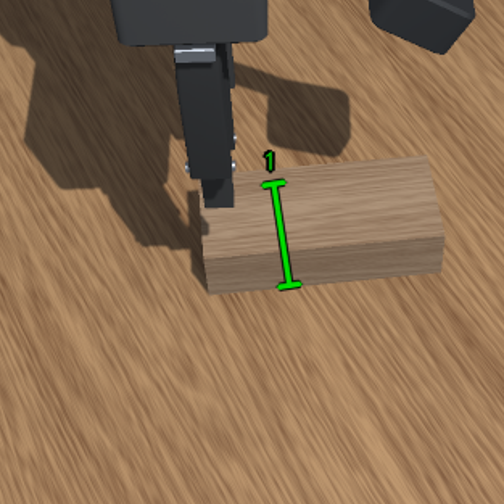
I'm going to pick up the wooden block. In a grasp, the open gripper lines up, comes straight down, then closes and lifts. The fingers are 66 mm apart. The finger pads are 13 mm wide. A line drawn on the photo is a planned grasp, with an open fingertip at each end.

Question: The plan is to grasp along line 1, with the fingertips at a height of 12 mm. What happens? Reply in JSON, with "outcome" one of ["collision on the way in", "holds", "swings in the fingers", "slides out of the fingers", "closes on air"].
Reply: {"outcome": "holds"}
